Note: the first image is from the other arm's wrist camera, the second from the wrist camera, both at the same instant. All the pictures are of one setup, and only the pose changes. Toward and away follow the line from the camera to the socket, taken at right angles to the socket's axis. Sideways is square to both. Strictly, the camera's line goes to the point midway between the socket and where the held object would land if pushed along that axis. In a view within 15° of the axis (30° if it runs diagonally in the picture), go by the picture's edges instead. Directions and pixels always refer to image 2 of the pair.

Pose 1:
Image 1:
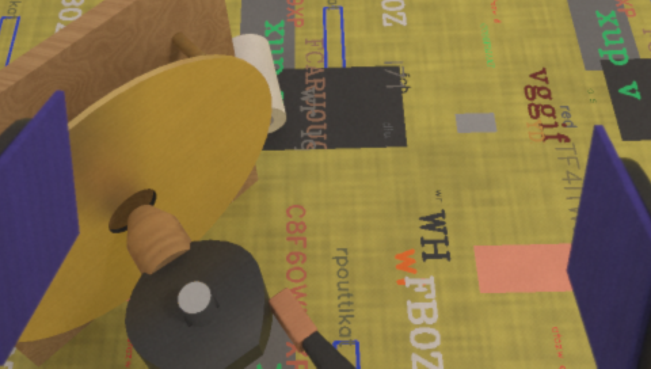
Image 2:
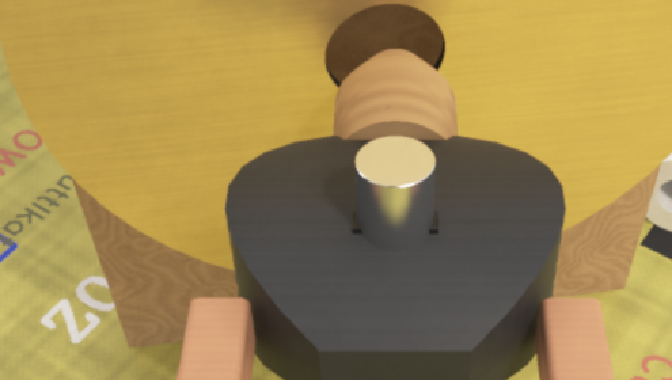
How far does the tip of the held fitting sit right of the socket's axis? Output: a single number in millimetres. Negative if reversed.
0.9

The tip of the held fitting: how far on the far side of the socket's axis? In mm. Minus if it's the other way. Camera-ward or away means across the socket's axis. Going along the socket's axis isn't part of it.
3.4

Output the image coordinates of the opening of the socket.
(385, 54)

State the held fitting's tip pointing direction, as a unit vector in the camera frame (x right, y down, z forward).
[0.00, -0.74, 0.67]

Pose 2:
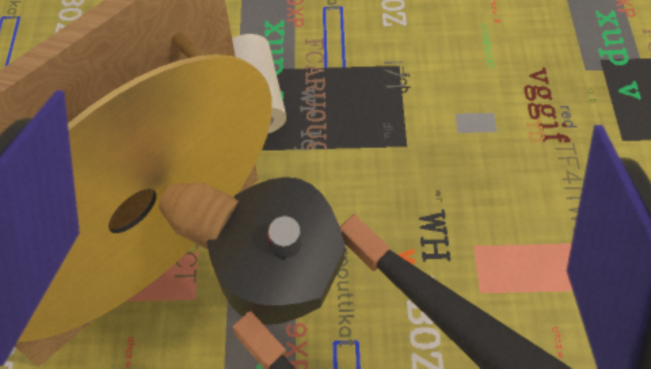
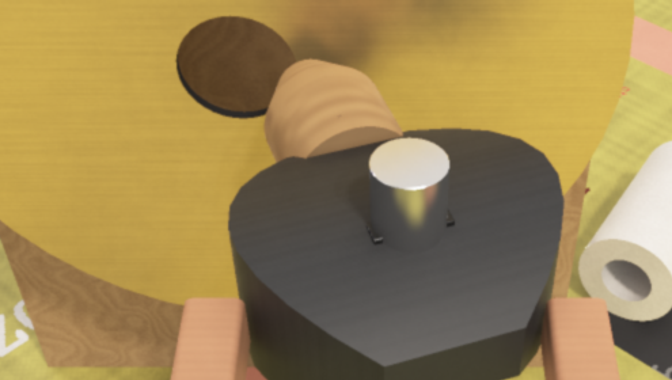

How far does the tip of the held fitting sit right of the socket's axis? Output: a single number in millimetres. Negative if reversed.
12.0

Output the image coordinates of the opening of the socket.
(237, 69)

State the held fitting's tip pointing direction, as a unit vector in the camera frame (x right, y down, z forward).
[-0.34, -0.69, 0.63]

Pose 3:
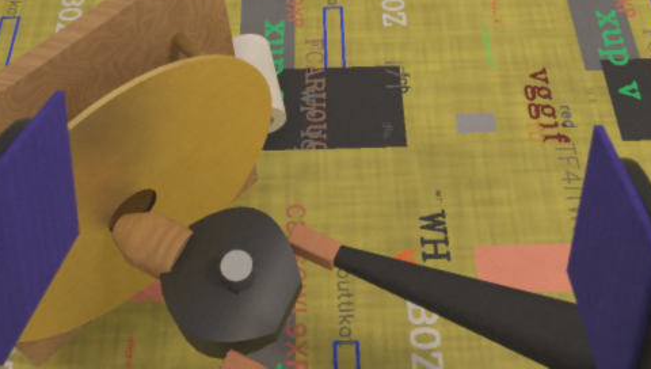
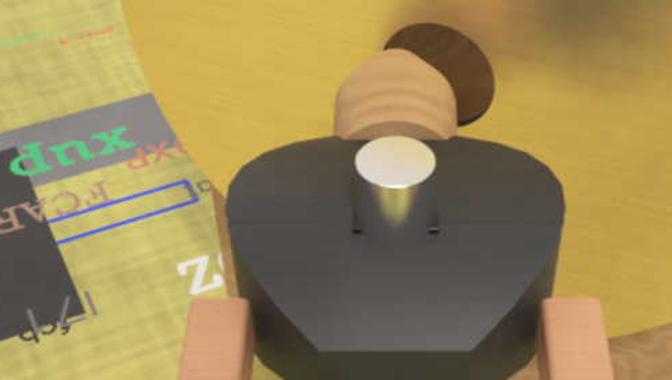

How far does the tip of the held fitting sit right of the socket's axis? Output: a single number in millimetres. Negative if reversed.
-6.3

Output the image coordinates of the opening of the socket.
(436, 77)

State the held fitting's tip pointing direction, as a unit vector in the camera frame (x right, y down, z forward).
[0.00, -0.74, 0.67]

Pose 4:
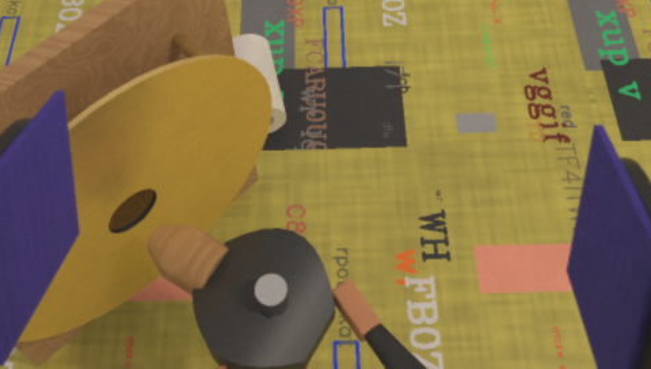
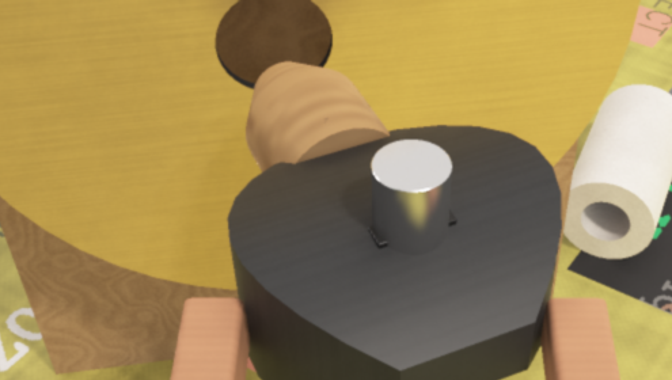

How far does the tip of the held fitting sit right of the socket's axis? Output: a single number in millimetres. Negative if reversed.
0.0

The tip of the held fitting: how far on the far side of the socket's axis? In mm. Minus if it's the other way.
0.0

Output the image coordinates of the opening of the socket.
(274, 43)

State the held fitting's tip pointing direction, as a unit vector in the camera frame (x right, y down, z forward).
[-0.42, -0.68, 0.60]

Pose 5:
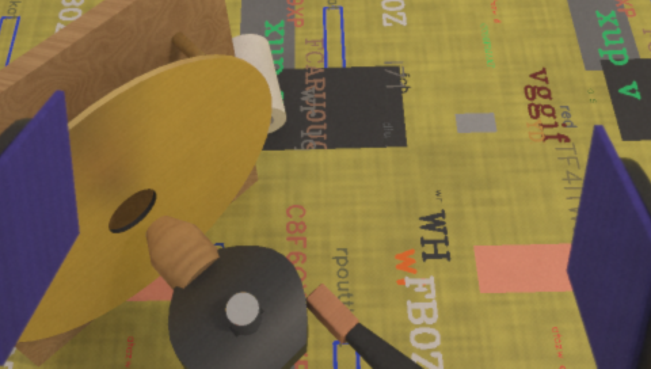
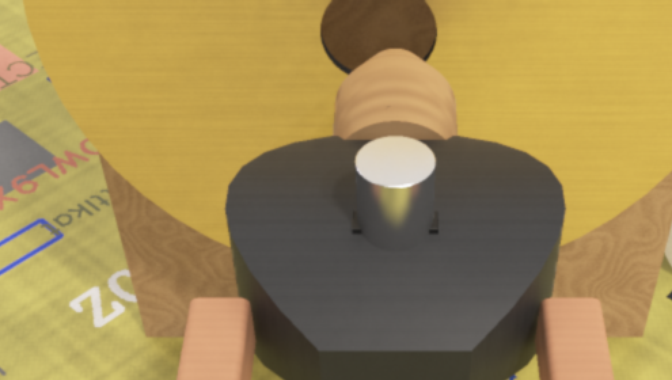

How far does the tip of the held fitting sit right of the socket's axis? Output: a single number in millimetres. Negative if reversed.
3.0

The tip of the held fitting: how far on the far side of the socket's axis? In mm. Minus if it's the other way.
1.5

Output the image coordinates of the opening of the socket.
(378, 33)

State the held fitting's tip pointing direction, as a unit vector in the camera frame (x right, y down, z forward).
[0.00, -0.74, 0.67]

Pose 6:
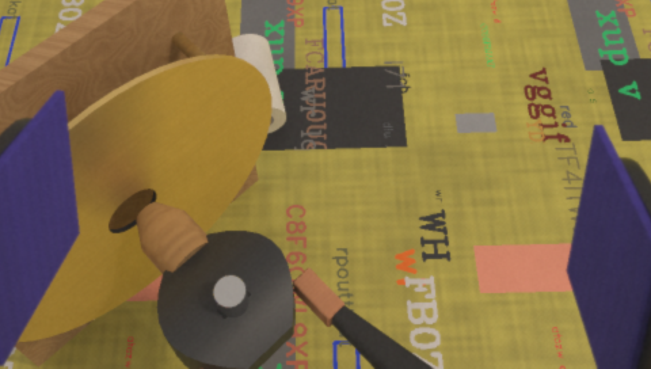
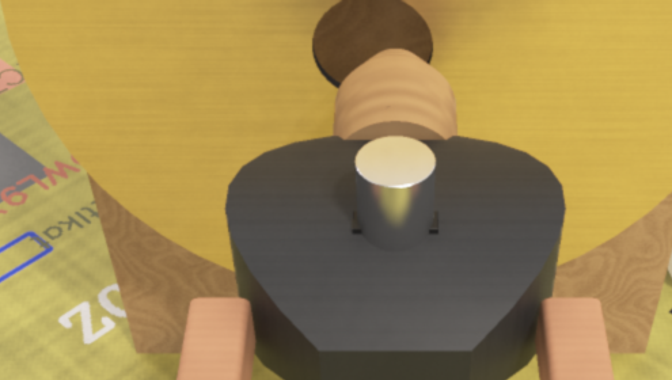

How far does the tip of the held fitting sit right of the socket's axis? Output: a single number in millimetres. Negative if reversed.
4.0

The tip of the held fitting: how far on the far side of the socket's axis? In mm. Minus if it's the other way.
3.4

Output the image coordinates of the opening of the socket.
(372, 48)

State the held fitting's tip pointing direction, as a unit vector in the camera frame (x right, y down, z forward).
[0.00, -0.74, 0.67]
